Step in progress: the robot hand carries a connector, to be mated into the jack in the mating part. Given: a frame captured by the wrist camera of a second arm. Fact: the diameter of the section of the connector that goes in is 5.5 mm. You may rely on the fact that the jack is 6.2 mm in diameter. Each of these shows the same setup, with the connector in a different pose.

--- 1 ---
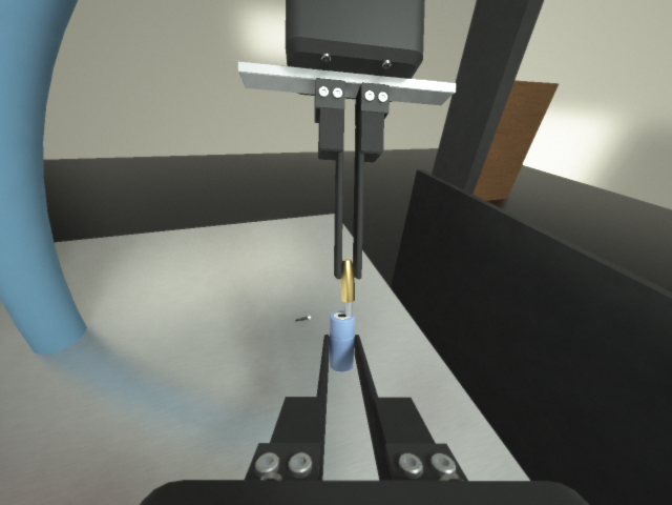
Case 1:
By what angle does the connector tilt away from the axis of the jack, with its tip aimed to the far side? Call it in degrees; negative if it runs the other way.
4.6
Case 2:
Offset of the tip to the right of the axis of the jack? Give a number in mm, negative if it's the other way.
4.3
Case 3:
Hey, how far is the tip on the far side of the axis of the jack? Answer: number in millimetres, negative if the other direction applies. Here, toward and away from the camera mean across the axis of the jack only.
0.4

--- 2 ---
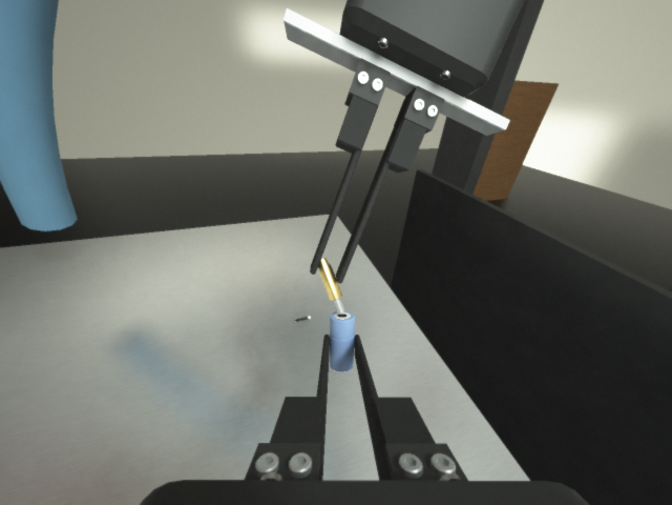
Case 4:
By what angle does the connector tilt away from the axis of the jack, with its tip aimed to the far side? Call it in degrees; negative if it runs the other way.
-3.5
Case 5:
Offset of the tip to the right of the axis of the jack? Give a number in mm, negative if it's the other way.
-0.3
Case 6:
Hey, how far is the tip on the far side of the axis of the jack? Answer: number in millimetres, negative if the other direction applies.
-2.0

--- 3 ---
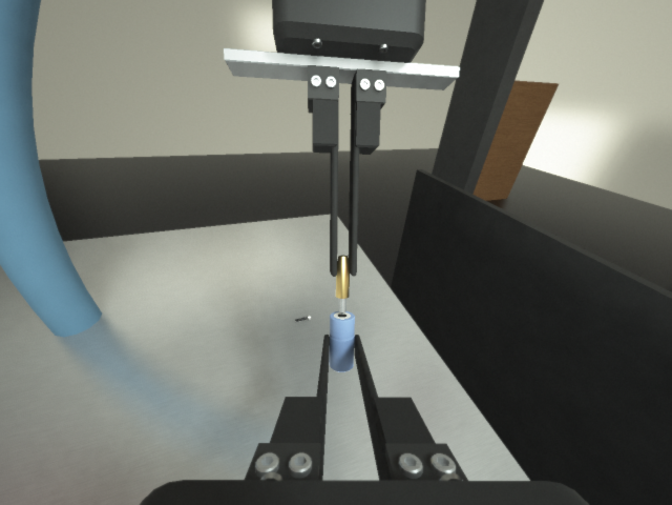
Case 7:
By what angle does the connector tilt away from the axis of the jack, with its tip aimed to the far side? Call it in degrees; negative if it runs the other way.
0.0
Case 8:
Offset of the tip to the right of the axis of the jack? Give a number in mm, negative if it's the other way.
0.0
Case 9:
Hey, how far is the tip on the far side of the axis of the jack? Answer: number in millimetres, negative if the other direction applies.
0.0

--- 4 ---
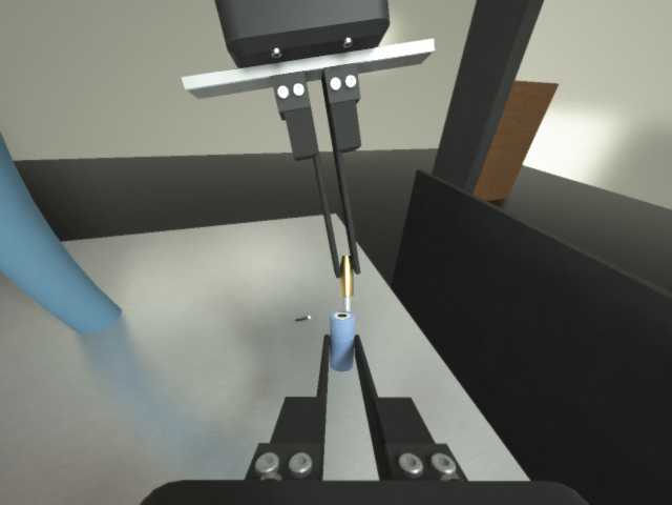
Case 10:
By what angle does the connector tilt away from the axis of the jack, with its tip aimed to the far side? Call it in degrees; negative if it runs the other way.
-9.9
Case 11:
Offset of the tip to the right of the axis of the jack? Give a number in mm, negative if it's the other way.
3.3
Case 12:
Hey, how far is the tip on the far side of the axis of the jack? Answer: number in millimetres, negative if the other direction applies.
4.1

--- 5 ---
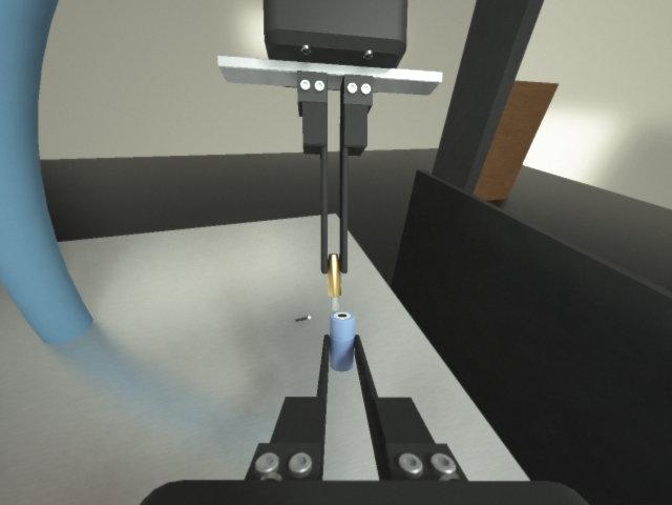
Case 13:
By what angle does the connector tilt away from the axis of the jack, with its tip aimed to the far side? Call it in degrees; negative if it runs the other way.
-0.7
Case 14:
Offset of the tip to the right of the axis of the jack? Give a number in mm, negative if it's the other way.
-4.9
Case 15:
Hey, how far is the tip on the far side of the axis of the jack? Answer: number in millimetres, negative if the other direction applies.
0.3

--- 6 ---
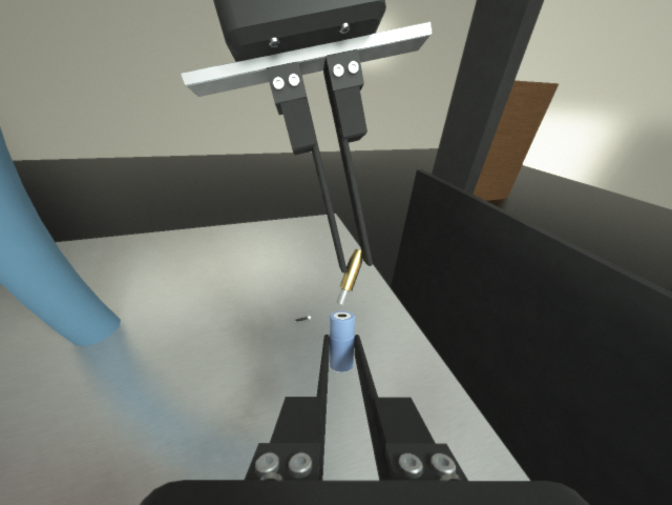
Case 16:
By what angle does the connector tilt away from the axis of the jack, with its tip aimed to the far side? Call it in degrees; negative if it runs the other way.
-9.9
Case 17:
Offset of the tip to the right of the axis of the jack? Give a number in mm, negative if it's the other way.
-1.4
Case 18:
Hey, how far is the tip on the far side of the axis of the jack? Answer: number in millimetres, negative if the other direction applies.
-0.5
